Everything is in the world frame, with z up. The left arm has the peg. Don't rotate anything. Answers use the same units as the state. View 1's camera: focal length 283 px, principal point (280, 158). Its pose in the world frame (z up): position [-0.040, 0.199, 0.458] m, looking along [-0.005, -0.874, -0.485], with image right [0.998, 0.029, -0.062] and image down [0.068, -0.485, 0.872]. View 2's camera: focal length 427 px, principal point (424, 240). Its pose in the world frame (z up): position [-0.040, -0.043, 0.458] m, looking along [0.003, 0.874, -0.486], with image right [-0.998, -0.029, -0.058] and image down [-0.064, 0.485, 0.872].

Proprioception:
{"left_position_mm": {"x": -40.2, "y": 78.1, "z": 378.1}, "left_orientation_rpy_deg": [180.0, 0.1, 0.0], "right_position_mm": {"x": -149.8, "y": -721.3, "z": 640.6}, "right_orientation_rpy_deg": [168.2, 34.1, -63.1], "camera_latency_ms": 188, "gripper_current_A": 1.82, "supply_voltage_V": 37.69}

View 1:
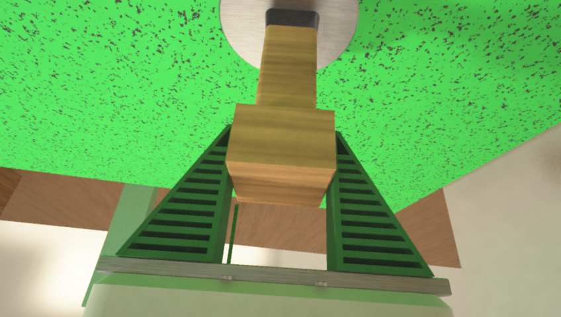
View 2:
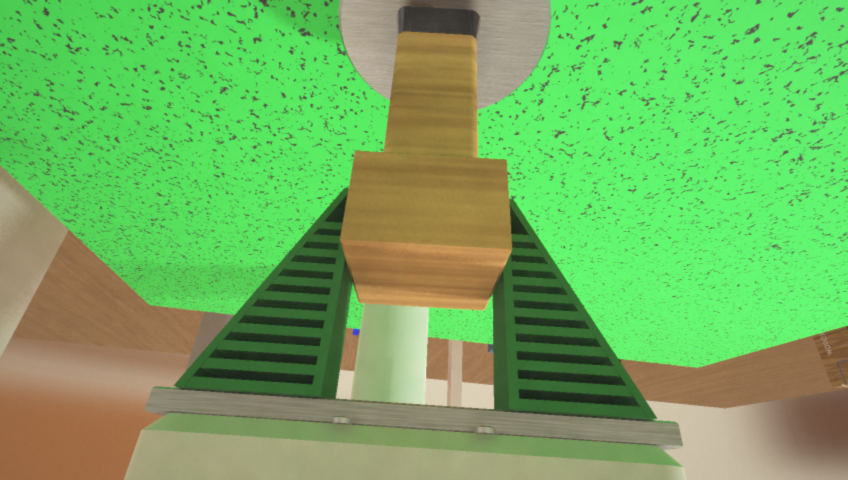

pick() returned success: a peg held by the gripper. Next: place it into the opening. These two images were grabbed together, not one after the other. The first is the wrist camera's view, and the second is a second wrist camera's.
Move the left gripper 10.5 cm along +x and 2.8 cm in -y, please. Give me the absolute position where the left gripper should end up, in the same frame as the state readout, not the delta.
{"x": 64.8, "y": 50.1, "z": 378.1}
